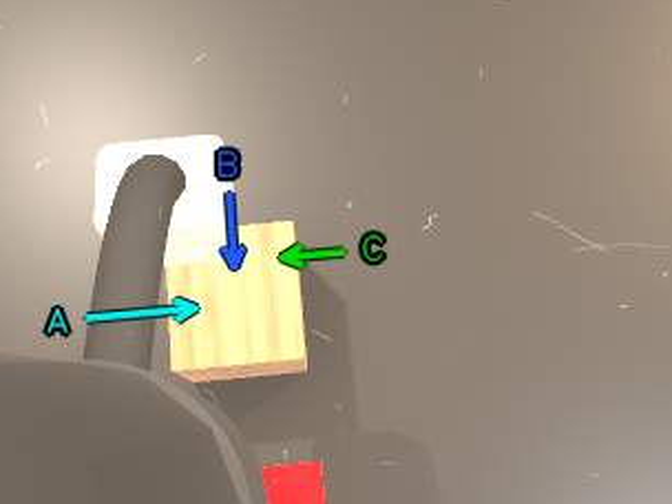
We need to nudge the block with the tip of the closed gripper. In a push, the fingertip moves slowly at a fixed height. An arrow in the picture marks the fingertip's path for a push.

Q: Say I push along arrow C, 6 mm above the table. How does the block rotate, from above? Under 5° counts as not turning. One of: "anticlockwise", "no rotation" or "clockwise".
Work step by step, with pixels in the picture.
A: The push goes from (342, 252) to (282, 257).
In the picture, it goes mostly left.
The center of mass is at (240, 305). Projected to the push's height, it's at (244, 313).
The push's line passes above the center of mass.
Pushing left, above the center of mass, turns it counterclockwise.
Answer: anticlockwise
